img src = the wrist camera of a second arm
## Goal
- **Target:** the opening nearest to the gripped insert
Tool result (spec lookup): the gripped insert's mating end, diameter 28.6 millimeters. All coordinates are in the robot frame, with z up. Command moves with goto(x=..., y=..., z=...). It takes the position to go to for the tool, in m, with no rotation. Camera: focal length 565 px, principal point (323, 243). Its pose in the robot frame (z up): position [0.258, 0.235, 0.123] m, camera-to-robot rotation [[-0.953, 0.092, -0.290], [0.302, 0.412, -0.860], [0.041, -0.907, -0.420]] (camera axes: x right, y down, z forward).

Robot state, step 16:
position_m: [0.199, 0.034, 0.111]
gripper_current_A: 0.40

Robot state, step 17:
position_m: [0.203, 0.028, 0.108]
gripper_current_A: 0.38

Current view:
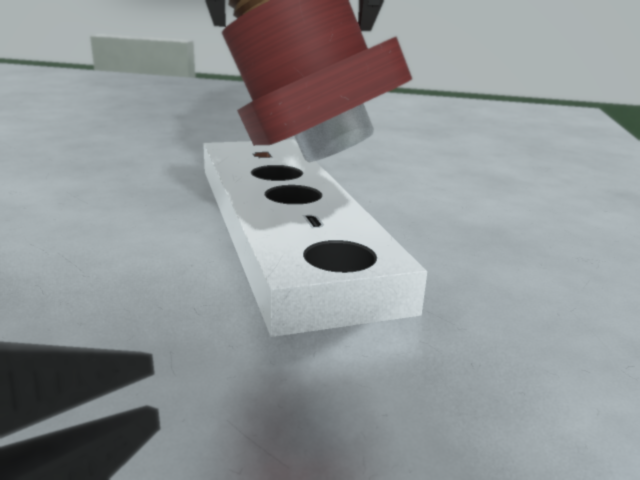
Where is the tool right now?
[0.203, 0.028, 0.108]
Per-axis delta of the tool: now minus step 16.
[0.004, -0.006, -0.003]
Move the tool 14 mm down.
goto(x=0.203, y=0.028, z=0.094)
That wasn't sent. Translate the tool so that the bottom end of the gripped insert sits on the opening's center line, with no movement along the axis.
goto(x=0.201, y=0.029, z=0.108)
